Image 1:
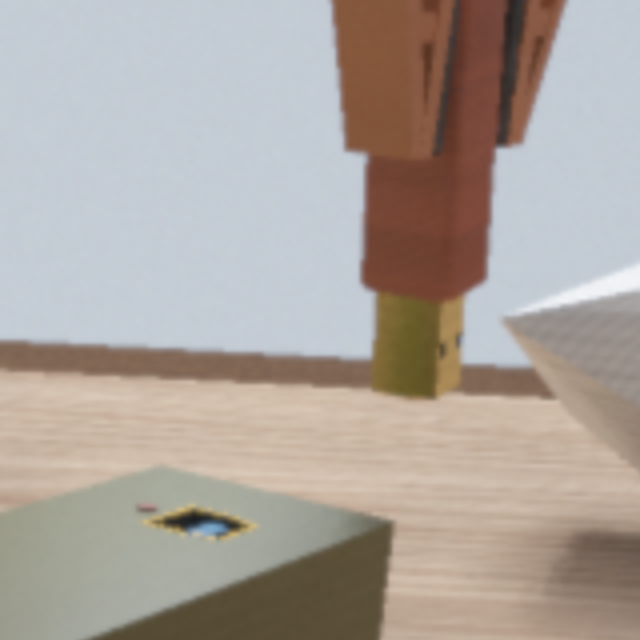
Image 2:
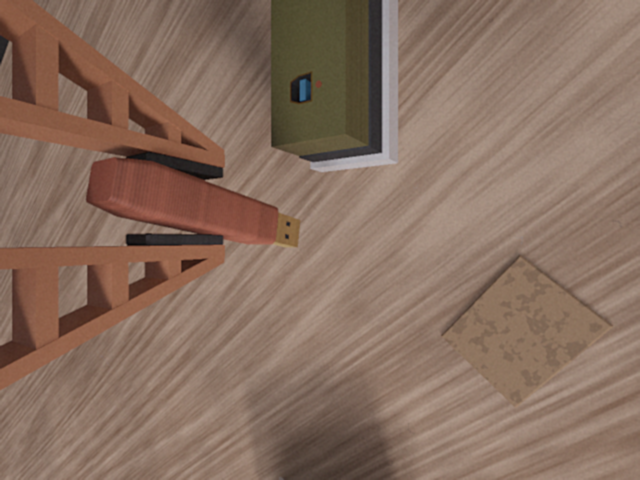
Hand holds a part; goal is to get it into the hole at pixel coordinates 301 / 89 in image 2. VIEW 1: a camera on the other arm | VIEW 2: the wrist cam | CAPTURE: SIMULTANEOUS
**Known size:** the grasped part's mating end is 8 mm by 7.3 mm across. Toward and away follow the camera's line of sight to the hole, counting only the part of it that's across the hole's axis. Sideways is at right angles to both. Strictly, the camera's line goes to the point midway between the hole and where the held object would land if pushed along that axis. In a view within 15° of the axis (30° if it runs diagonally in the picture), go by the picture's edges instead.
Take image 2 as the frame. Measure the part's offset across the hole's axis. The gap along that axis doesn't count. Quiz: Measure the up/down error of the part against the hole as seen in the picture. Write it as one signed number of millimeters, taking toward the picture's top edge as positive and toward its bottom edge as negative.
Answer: -41.8 mm
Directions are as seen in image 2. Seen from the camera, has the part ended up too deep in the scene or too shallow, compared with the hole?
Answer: Too shallow
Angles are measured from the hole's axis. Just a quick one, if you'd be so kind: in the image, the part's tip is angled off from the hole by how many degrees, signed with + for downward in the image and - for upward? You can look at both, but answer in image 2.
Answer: +8°
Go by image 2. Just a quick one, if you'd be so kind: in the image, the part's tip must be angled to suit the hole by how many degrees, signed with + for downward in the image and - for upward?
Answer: -8°
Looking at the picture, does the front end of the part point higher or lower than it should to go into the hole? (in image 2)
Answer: lower
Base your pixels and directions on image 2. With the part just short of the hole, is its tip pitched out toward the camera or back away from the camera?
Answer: Out toward the camera
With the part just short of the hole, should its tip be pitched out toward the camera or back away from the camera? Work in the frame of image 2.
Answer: Back away from the camera
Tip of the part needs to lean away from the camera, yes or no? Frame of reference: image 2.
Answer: Yes
